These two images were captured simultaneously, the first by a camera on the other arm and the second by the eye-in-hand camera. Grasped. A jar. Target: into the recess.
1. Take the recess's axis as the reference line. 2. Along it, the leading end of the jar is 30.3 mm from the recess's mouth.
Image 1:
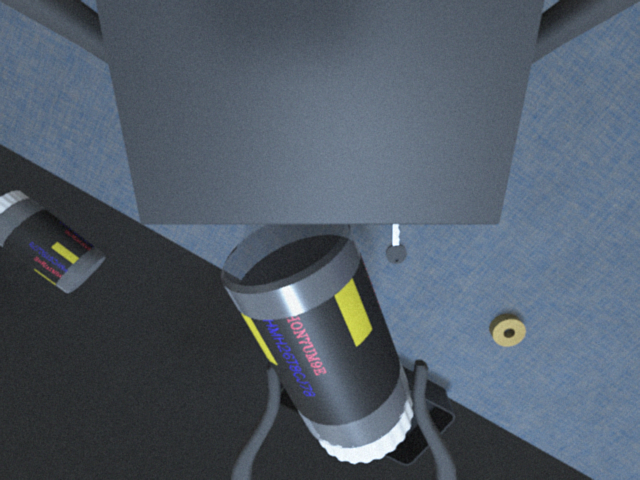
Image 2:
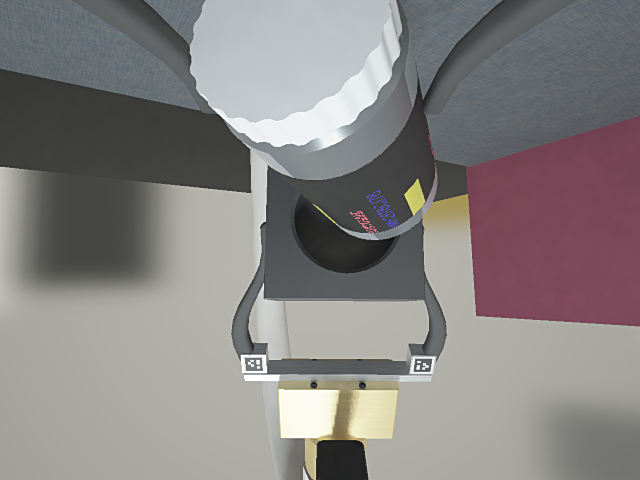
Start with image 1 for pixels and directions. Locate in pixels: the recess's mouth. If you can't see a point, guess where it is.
x=316, y=174
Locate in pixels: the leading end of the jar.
x=282, y=243
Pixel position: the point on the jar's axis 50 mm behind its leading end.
x=325, y=334
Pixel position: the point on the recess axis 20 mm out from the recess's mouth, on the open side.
x=316, y=228
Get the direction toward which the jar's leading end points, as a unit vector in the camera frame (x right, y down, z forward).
[-0.34, -0.82, -0.46]
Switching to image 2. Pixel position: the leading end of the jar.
x=378, y=185
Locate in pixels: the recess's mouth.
x=346, y=217
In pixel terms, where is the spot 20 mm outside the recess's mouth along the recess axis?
x=349, y=208
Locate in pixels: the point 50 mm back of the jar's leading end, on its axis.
x=349, y=136
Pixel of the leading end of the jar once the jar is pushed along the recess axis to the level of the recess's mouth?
x=370, y=201
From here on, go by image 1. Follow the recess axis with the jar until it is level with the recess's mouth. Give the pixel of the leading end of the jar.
x=279, y=168
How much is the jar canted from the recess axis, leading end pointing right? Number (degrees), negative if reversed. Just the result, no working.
-20
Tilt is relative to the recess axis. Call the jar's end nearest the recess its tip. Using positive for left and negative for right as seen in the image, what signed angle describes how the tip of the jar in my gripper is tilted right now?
20°
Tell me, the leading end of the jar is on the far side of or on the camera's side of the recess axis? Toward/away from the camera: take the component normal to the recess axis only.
Far side
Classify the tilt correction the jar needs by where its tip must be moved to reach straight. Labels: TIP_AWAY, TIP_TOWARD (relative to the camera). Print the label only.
TIP_AWAY
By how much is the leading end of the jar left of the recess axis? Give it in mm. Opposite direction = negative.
12.7
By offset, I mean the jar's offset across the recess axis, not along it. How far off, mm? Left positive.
12.7 mm
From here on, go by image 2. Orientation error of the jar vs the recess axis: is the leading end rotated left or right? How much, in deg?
Right, 20°
